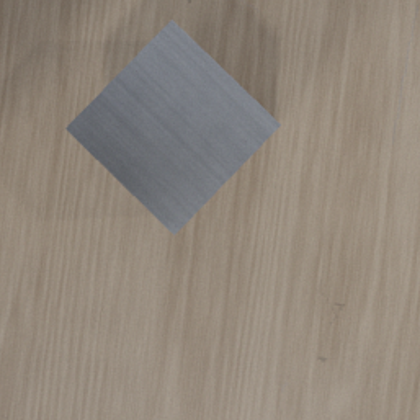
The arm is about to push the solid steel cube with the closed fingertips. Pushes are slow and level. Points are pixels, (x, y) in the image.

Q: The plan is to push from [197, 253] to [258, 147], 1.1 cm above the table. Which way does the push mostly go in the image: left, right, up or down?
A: up

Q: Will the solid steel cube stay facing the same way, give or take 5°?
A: No.
